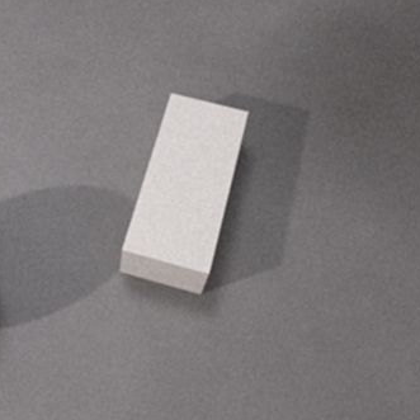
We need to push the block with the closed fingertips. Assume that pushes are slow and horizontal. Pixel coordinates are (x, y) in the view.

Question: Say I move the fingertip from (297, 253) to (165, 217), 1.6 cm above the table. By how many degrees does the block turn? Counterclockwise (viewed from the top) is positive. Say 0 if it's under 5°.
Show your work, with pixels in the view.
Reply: In the view, it goes mostly left.
The center of mass is at (185, 190).
The push's line passes below the center of mass.
Pushing left, below the center of mass, turns it clockwise.
Answer: -31
